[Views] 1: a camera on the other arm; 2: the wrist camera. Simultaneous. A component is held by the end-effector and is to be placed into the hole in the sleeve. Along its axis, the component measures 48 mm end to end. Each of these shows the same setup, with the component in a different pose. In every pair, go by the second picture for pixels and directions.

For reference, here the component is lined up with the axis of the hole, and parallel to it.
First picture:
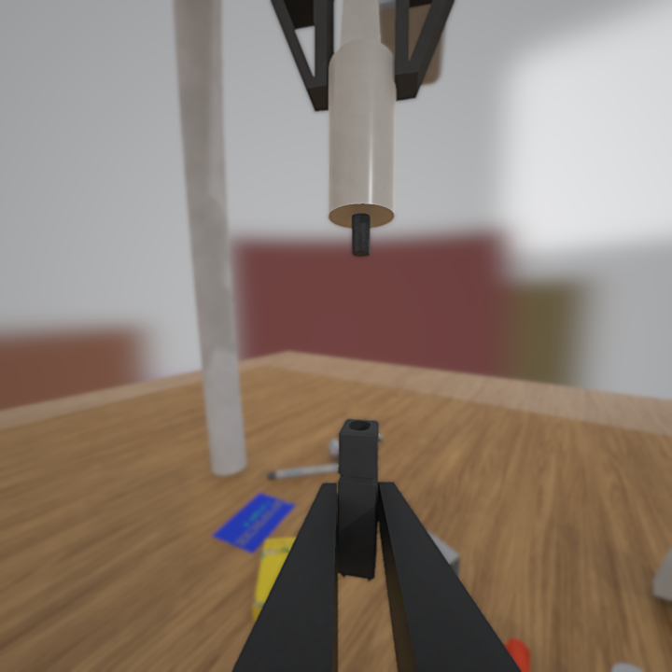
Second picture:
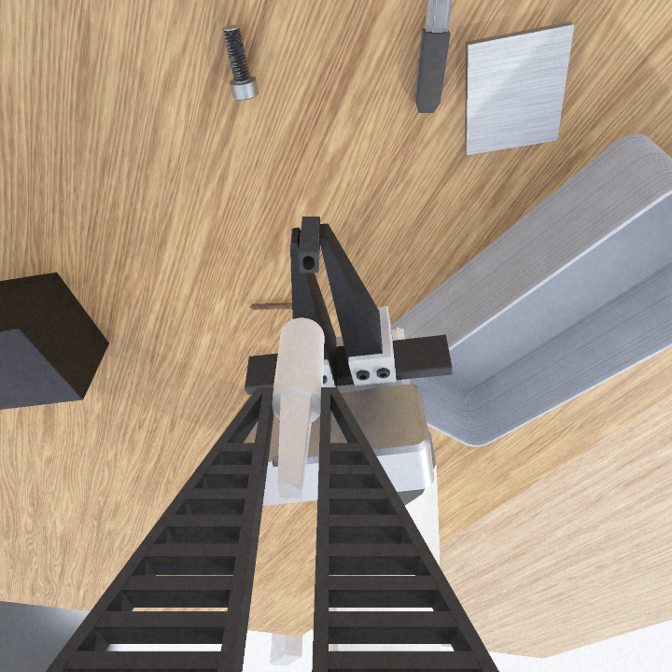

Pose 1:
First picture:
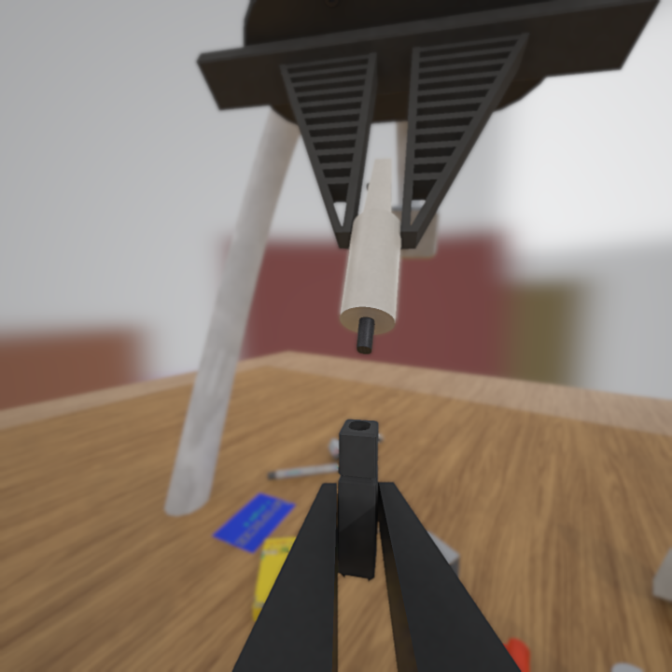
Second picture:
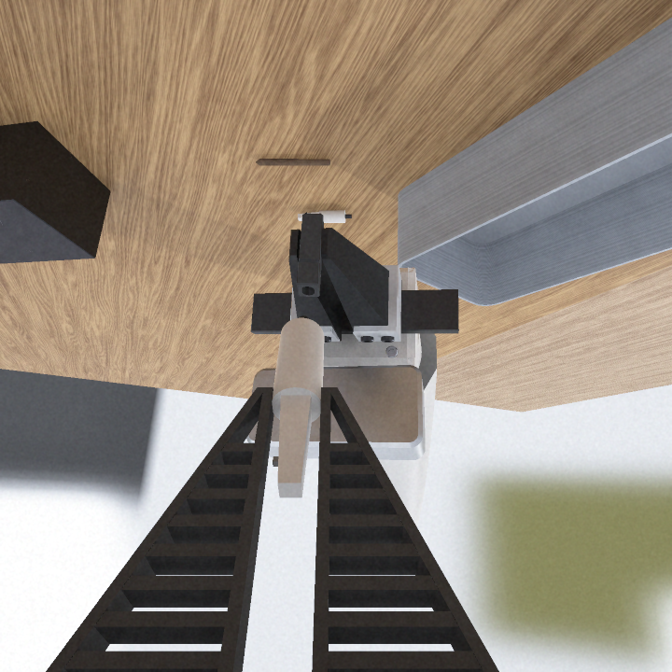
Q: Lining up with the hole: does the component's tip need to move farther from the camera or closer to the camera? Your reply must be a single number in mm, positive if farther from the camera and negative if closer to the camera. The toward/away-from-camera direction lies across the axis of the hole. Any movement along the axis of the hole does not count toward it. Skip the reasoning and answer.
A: 6
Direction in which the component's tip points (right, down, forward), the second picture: [0.00, -0.65, 0.76]

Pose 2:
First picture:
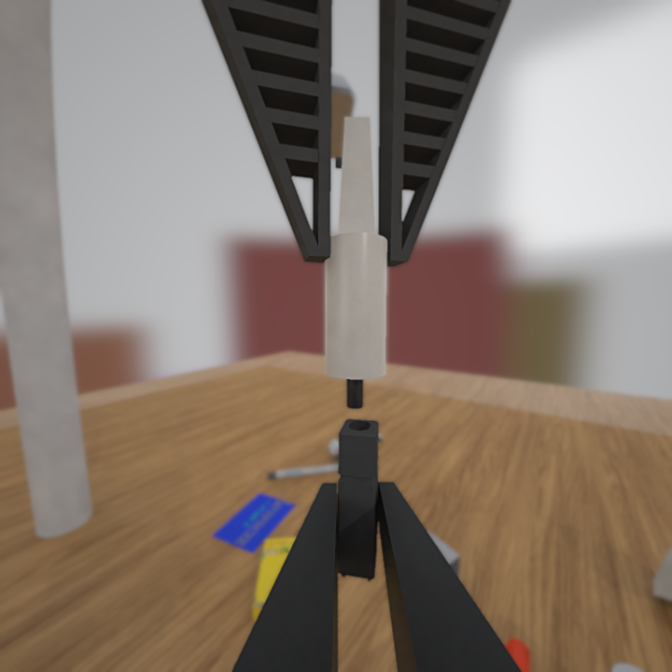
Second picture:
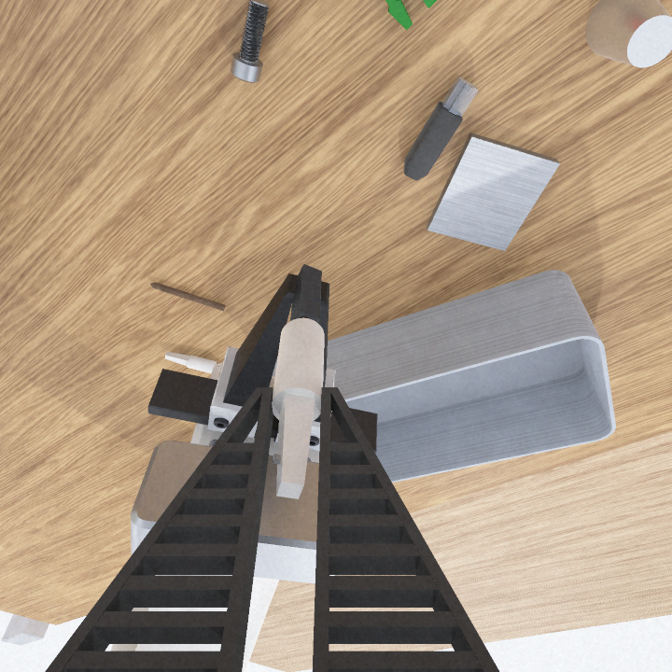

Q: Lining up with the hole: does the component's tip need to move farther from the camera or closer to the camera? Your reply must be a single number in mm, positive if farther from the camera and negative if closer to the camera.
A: 3
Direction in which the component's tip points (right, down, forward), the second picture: [0.00, -0.65, 0.76]

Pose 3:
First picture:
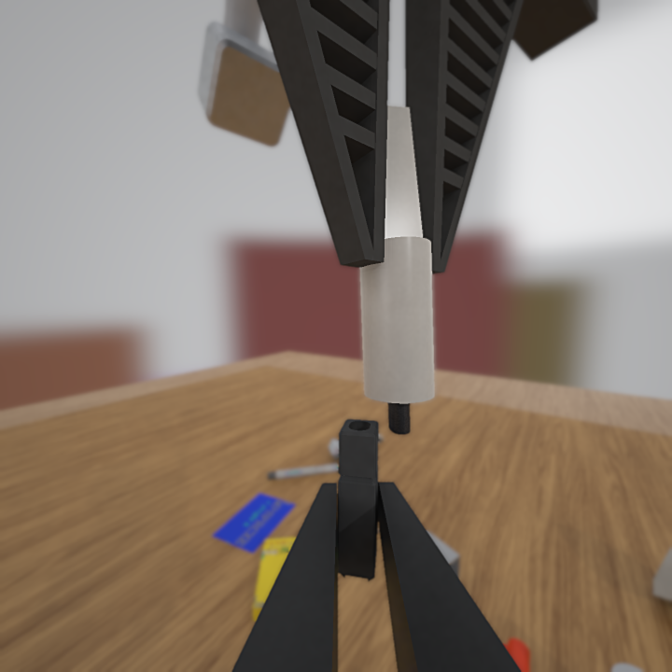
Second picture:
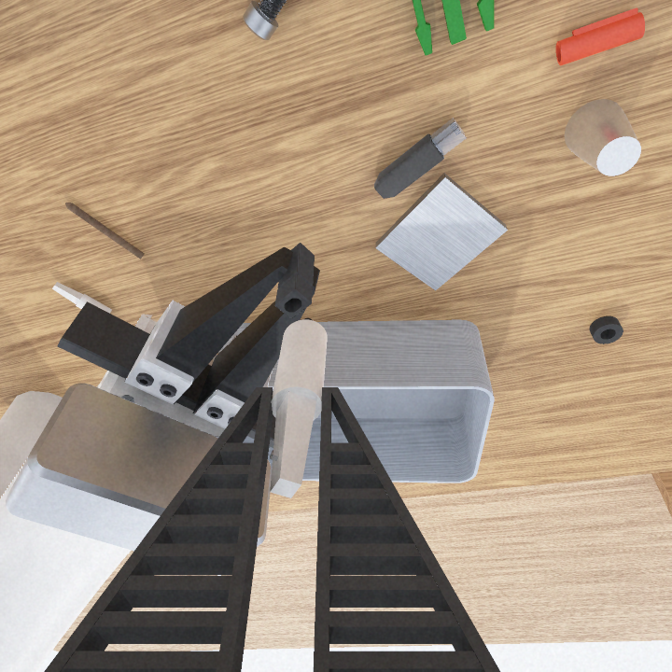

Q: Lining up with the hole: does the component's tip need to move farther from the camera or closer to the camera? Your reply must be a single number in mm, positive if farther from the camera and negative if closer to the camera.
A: -5
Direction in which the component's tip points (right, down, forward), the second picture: [0.03, -0.62, 0.78]

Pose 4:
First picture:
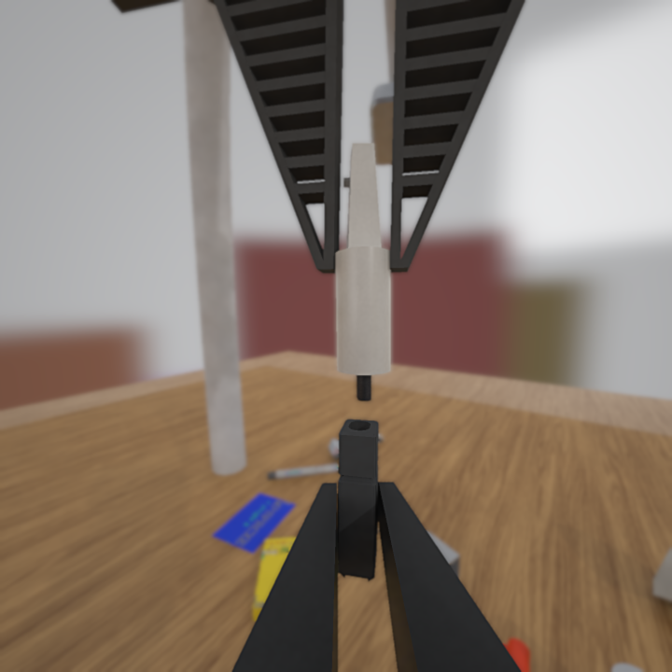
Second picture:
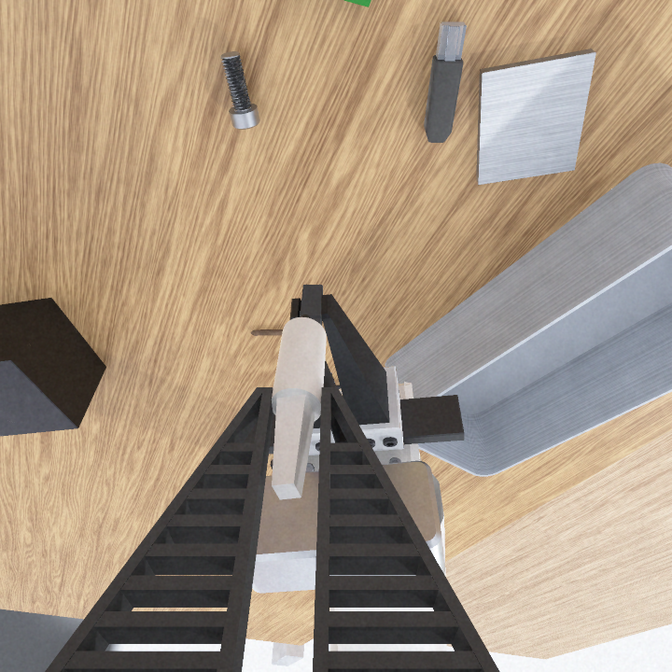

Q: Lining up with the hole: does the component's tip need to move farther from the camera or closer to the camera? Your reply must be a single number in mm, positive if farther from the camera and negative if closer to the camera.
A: 10
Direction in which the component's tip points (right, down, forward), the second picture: [0.03, -0.66, 0.75]
